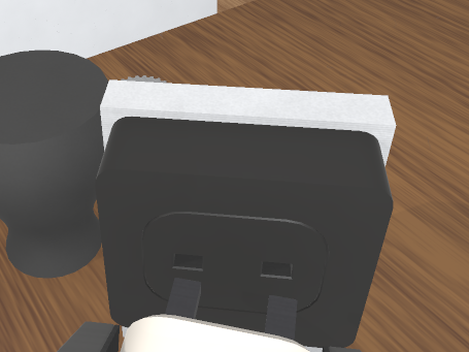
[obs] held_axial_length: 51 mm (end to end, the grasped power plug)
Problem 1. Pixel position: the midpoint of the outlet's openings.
(232, 266)

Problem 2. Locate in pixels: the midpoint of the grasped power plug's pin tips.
(234, 292)

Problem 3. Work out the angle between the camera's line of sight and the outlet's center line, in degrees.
51

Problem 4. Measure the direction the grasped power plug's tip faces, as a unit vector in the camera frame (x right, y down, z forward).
[0.23, -0.59, 0.78]

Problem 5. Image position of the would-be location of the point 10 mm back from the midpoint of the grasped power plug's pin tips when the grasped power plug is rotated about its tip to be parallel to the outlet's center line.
(233, 330)

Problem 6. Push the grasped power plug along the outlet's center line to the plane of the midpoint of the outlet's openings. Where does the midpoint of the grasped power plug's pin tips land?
(236, 259)

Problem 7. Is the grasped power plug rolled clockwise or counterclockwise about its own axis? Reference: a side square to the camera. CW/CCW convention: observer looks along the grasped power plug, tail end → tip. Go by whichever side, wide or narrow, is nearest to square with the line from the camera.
Counterclockwise

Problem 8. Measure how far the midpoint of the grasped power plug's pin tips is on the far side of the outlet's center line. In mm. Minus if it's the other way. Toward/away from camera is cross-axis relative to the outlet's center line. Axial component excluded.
-2.5

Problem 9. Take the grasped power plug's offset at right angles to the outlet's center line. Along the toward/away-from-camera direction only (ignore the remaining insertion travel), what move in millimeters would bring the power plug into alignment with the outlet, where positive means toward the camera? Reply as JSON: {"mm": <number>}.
{"mm": -2.5}

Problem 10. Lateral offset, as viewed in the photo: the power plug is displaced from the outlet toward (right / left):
Right

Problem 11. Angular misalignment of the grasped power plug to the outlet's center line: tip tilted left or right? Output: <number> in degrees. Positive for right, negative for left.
6

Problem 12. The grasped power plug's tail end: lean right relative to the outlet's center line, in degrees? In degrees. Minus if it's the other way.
-6
